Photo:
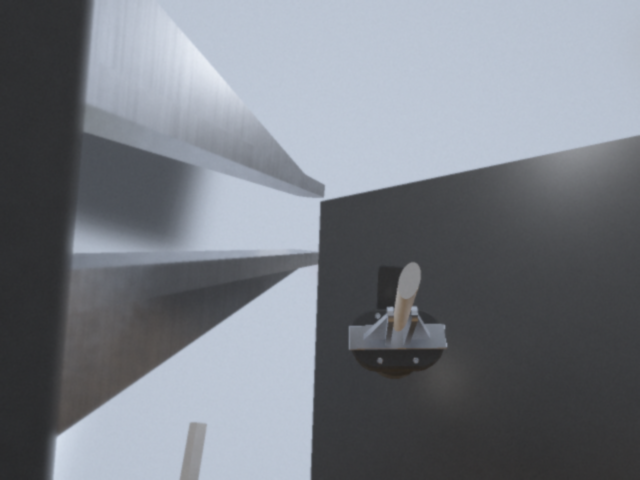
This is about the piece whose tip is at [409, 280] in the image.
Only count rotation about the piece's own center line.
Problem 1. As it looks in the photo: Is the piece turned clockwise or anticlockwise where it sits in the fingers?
clockwise
